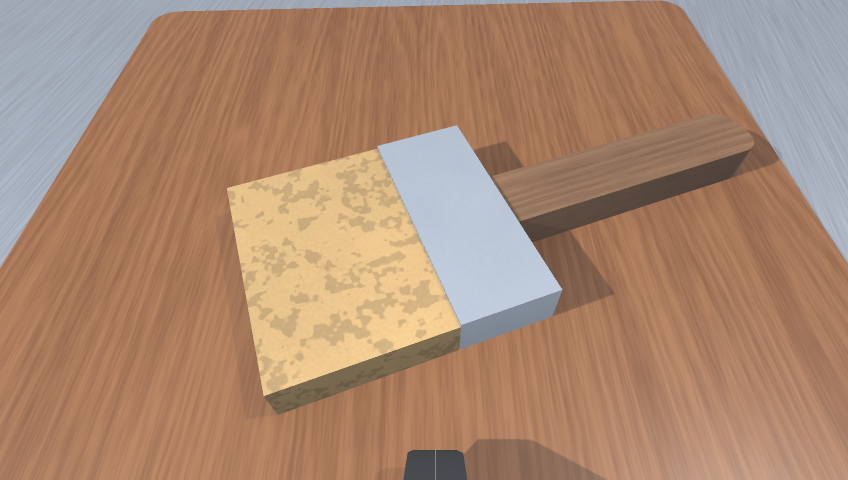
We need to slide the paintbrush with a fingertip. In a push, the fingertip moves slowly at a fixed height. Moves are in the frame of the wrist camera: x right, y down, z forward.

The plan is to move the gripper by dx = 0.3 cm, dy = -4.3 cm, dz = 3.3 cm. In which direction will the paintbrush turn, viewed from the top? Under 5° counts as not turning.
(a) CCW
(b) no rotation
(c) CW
c

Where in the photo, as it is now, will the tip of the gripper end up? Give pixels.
[442, 245]

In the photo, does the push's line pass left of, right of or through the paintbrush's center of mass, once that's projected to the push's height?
Left of it

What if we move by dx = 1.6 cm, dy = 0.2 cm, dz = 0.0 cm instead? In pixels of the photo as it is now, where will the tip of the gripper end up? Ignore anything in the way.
[516, 471]
